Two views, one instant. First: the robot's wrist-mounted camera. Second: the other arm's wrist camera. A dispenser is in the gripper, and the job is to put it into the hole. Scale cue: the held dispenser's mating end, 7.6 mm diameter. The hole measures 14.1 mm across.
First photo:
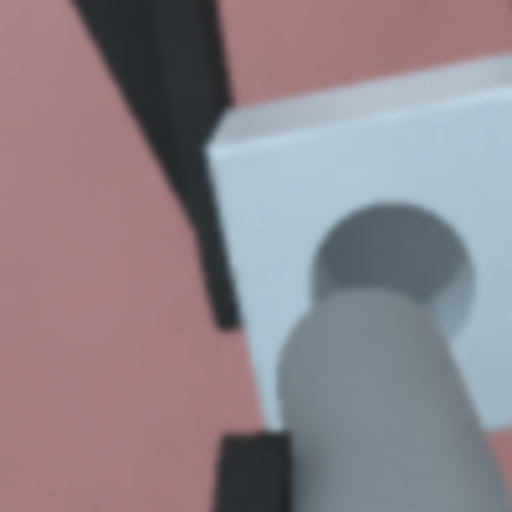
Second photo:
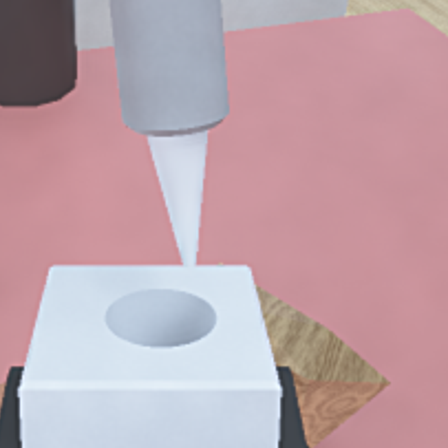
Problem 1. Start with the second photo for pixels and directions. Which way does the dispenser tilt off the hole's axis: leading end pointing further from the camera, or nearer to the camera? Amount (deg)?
1° nearer
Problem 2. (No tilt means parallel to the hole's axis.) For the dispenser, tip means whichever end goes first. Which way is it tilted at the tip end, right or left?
right
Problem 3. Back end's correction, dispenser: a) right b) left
a
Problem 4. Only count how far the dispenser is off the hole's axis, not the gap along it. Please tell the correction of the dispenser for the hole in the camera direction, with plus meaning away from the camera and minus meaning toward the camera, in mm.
+1.6 mm
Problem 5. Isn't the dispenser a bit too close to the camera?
Yes
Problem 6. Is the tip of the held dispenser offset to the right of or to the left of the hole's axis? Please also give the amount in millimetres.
3.5 mm right
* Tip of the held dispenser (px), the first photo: (345, 300)
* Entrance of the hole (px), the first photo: (392, 285)
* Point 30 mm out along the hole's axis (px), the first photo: (390, 403)
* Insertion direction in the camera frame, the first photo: [-0.01, -0.03, 1.00]
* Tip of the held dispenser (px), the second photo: (189, 264)
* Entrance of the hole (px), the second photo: (160, 316)
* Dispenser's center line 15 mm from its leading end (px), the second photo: (178, 146)
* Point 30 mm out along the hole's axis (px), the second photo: (161, 85)
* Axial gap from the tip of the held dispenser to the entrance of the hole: 8.1 mm
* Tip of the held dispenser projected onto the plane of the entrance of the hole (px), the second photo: (188, 323)
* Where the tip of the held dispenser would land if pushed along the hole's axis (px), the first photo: (348, 273)
